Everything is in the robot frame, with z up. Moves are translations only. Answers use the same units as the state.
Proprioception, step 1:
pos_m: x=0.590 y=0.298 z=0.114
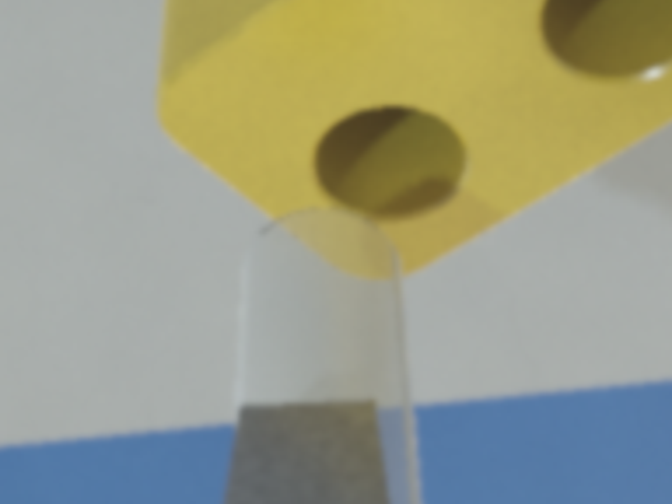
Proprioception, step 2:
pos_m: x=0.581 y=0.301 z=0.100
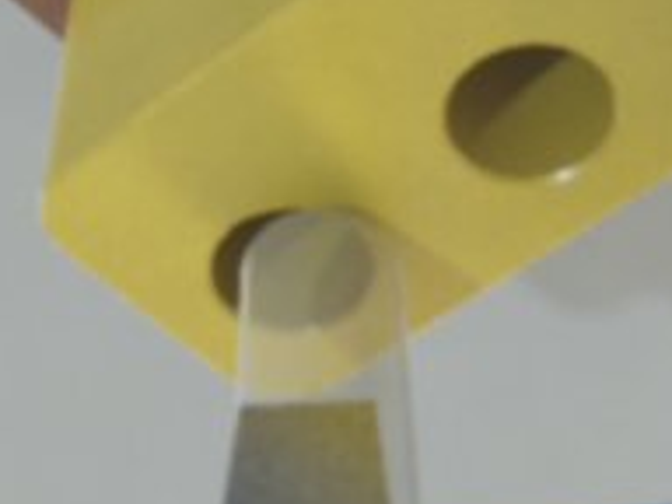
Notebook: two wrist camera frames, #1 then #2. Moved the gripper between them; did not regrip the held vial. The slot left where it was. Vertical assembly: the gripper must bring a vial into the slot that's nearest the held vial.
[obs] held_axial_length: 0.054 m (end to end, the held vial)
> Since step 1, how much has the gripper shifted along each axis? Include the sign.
x=-0.009 y=0.003 z=-0.014

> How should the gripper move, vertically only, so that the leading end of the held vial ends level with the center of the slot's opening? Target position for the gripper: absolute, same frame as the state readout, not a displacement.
x=0.581 y=0.301 z=0.098

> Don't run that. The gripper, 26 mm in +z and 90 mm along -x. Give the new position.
x=0.491 y=0.301 z=0.126
